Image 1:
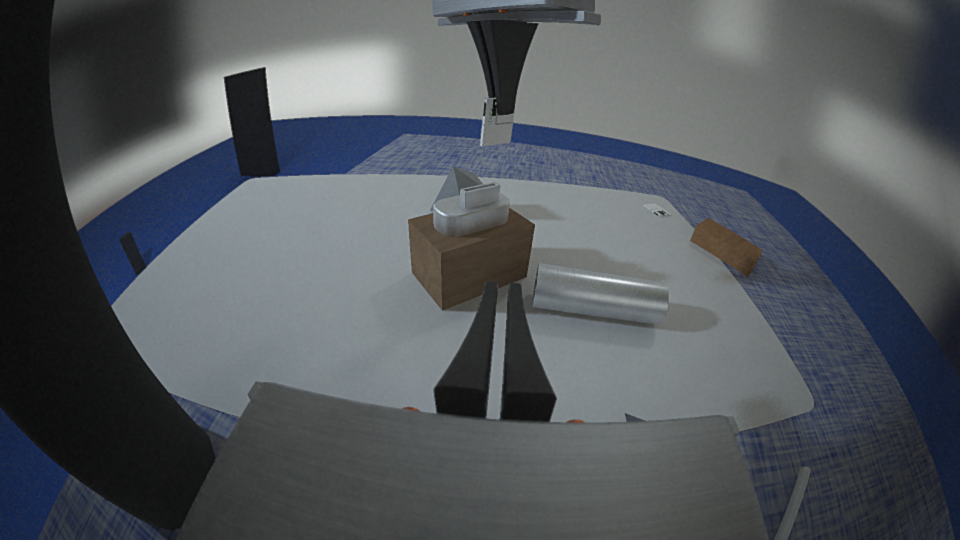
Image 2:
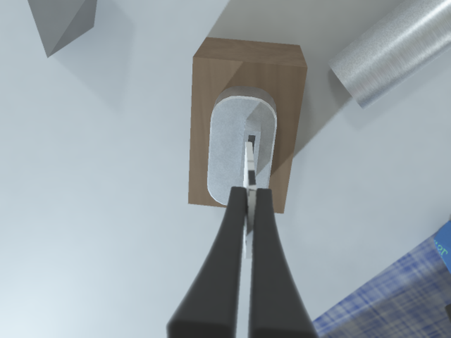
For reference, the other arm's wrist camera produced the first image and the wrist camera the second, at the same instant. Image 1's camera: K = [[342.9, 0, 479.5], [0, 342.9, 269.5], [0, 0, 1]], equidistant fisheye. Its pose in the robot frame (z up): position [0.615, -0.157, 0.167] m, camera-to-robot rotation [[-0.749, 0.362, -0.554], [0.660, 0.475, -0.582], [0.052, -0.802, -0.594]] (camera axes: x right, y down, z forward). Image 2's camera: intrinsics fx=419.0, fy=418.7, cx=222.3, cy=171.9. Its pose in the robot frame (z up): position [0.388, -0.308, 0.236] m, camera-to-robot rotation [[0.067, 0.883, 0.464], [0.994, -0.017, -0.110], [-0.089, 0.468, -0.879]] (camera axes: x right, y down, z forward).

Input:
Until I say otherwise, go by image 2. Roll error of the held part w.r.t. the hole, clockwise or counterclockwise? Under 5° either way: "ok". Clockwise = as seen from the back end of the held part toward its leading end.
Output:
ok
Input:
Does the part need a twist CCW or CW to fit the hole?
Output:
It needs a 3° twist CW.
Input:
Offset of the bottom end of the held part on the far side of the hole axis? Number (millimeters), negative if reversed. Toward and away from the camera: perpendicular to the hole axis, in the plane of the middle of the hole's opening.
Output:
-10.4
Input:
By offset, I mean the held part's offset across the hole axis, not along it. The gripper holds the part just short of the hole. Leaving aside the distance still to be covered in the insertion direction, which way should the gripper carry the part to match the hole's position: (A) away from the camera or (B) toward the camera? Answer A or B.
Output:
A
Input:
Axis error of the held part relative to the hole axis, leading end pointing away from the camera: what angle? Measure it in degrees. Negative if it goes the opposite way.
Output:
0
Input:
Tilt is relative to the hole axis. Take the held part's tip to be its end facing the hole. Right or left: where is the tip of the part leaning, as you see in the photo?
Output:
left
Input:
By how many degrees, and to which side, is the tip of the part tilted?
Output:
4° to the left
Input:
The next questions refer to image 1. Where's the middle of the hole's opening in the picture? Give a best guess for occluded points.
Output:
x=480, y=187
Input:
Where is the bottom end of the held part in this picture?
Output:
x=495, y=144
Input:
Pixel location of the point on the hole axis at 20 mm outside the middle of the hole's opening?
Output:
x=482, y=159
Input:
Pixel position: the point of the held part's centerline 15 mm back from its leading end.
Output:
x=498, y=122
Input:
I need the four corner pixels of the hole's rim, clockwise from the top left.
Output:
x=464, y=189, x=494, y=183, x=496, y=184, x=466, y=191
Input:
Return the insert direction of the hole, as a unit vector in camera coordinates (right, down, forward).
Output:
[-0.05, 0.80, 0.59]
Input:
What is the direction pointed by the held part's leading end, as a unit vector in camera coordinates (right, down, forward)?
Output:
[-0.09, 0.76, 0.64]
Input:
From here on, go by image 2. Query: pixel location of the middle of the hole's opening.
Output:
x=249, y=162
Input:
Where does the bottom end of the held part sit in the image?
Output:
x=247, y=172
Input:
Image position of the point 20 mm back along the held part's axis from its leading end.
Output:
x=248, y=203
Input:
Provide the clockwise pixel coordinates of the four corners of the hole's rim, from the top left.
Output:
x=248, y=135, x=255, y=135, x=249, y=187, x=243, y=186
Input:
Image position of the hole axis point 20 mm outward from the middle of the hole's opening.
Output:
x=247, y=185
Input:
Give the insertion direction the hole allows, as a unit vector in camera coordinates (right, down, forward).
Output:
[0.09, -0.47, 0.88]
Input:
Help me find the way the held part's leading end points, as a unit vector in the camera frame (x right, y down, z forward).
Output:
[0.02, -0.47, 0.88]
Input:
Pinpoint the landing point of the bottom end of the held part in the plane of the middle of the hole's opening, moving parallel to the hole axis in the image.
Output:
x=249, y=139
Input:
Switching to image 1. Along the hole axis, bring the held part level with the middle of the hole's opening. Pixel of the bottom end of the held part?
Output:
x=492, y=184
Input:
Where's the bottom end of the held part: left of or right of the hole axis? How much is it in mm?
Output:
8.0 mm right
